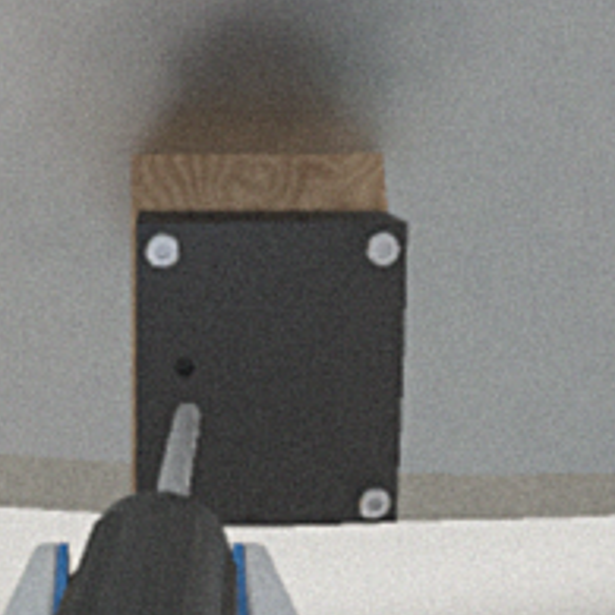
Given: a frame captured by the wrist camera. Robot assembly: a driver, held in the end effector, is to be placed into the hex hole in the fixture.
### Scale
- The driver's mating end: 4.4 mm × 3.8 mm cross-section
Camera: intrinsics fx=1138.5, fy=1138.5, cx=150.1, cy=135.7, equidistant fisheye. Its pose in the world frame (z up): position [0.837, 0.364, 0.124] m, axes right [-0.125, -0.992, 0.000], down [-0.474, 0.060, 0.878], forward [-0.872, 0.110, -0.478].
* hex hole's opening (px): (184, 366)
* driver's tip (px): (188, 412)
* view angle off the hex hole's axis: 13 deg
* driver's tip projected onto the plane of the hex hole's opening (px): (183, 377)
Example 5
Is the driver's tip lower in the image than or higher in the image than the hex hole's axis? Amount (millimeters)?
lower, 2 mm
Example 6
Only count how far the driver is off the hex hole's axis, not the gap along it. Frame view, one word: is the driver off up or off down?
down
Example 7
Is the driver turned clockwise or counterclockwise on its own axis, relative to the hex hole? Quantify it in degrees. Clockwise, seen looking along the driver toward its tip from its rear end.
Unclear from this view: somewhere between 7 deg clockwise and 29 deg counterclockwise. I'd look again from closer, or from another side.
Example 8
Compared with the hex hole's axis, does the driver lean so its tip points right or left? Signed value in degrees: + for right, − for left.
5
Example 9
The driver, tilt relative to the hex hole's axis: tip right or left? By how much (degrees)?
right, 5 deg
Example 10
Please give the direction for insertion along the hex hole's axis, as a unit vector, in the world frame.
[-0.86, 0.11, -0.50]
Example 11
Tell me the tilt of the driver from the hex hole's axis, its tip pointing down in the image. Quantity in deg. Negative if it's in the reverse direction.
0
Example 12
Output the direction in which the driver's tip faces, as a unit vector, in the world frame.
[-0.86, 0.02, -0.51]
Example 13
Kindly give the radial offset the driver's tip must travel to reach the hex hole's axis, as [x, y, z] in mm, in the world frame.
[1.2, -0.2, -2.0]
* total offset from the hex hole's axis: 2 mm
